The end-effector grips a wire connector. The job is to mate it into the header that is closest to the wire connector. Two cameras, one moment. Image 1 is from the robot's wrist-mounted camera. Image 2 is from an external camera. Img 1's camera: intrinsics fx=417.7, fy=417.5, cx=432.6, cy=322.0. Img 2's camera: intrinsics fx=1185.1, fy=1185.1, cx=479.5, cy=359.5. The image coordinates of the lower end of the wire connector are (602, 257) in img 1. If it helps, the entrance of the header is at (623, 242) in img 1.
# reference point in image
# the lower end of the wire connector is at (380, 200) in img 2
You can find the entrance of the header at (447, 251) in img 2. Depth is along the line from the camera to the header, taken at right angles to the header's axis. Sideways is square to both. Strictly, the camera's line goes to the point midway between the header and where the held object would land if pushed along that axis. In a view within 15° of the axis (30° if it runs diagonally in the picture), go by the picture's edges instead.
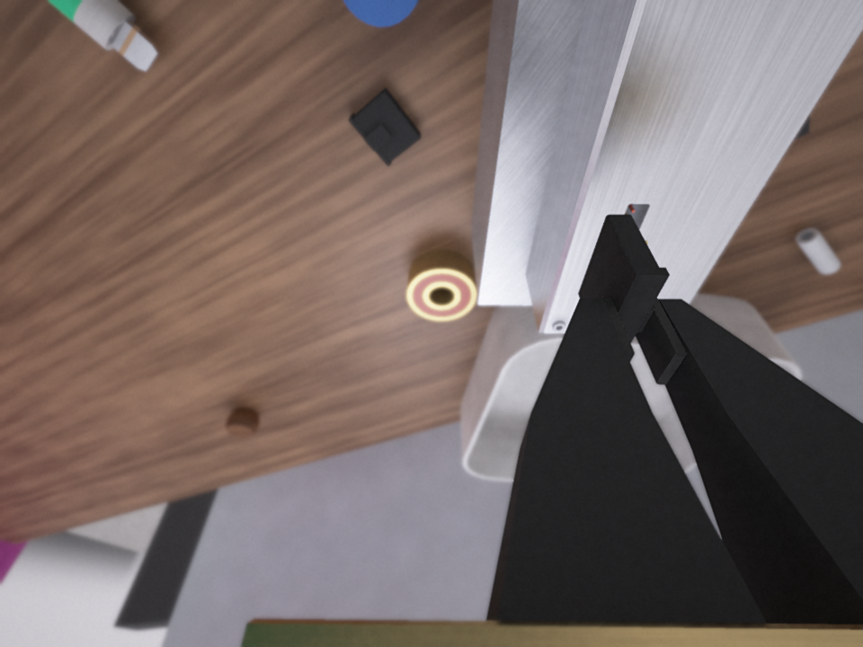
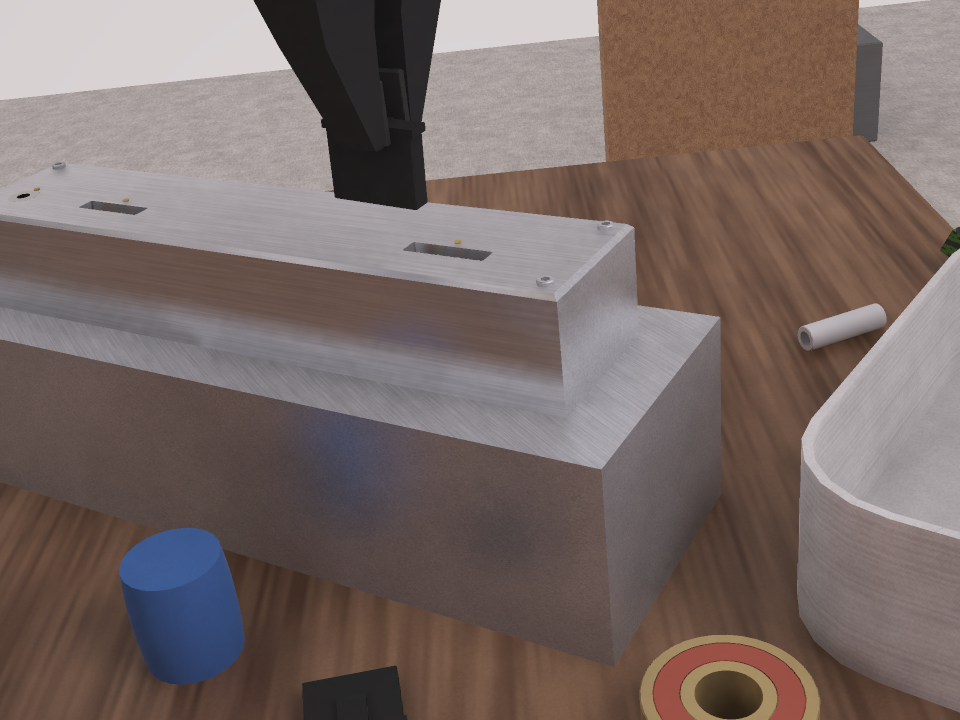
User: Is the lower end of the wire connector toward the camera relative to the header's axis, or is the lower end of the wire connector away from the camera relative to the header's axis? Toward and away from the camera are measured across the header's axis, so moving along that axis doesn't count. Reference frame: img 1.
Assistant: toward
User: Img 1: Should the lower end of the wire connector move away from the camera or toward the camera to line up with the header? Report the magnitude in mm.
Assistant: away, 14.9 mm
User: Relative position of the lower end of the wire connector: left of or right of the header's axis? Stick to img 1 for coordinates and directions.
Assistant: left
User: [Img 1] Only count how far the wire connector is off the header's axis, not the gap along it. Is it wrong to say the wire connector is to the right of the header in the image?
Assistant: Yes
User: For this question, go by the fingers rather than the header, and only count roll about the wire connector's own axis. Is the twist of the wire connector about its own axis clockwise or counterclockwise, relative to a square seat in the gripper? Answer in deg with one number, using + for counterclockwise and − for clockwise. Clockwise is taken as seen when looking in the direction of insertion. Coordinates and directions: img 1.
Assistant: 0
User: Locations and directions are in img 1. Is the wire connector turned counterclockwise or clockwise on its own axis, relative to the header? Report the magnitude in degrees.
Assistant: counterclockwise, 1 degree
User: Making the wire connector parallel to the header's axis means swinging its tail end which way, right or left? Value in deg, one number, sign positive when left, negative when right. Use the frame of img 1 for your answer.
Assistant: -1
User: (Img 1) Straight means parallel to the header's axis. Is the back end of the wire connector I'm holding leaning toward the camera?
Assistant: No.
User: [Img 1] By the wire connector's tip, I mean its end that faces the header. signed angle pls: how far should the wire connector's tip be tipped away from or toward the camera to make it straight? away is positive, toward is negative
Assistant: +2°
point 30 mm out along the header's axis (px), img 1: (663, 319)
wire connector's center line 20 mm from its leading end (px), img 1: (628, 321)
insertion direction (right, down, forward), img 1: [0.01, -0.72, 0.69]
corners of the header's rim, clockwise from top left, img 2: (401, 250), (413, 241), (493, 252), (482, 261)
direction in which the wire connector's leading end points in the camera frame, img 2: [0.06, 0.87, 0.49]
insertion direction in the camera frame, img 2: [0.10, 0.87, 0.47]
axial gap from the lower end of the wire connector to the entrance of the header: 18.3 mm
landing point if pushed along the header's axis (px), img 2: (391, 268)
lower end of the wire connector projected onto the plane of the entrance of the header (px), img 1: (583, 215)
